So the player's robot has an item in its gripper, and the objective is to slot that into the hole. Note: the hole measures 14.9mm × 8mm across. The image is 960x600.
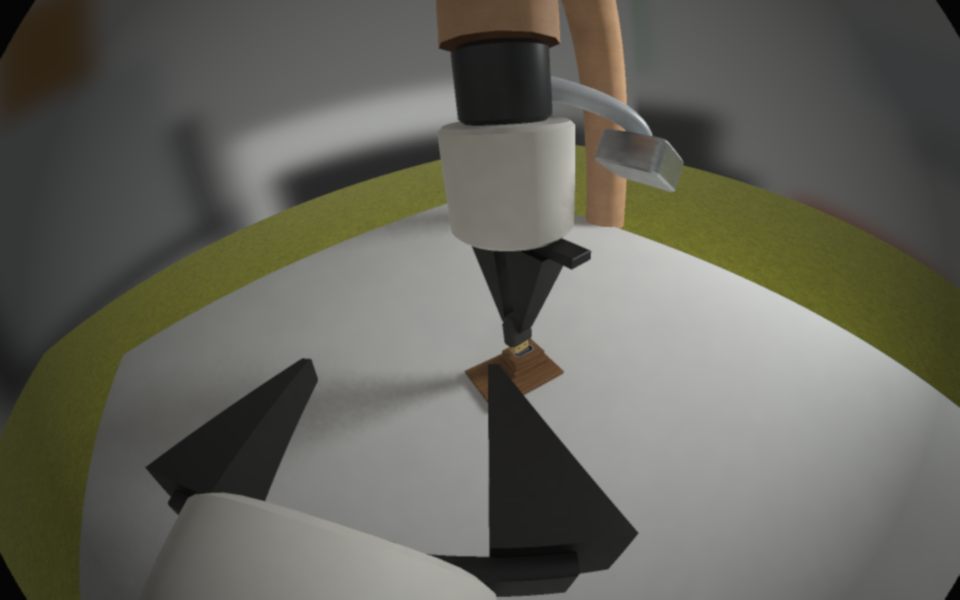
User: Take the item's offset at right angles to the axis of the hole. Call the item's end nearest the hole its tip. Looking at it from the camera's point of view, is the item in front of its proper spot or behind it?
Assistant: front

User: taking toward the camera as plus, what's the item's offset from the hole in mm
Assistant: +5 mm

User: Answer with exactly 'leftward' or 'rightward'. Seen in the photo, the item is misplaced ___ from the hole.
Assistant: leftward

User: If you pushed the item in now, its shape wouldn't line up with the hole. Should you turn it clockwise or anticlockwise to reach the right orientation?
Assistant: Turn it clockwise.

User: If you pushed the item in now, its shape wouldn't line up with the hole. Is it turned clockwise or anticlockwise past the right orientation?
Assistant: It's turned anticlockwise past it.

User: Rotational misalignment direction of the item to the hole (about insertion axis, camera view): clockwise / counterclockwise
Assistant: counterclockwise
